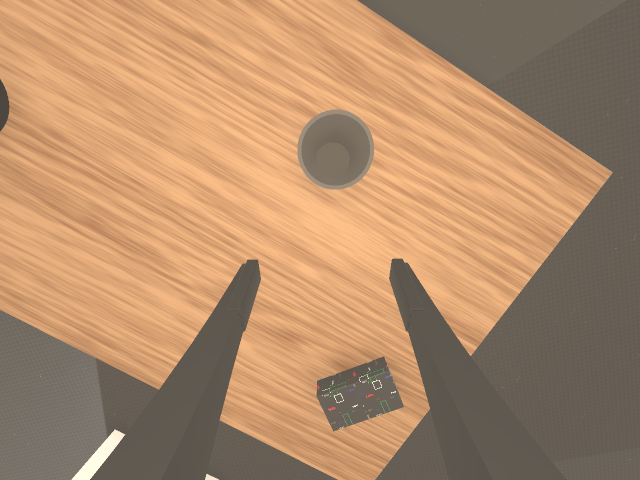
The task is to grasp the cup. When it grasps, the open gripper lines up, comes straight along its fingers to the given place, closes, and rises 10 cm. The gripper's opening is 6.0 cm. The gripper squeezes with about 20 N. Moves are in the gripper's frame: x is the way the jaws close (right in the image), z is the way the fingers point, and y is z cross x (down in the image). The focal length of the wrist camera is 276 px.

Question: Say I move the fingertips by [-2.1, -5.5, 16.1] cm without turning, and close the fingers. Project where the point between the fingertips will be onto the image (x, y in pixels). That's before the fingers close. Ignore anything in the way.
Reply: [299, 105]

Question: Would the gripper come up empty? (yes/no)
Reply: yes
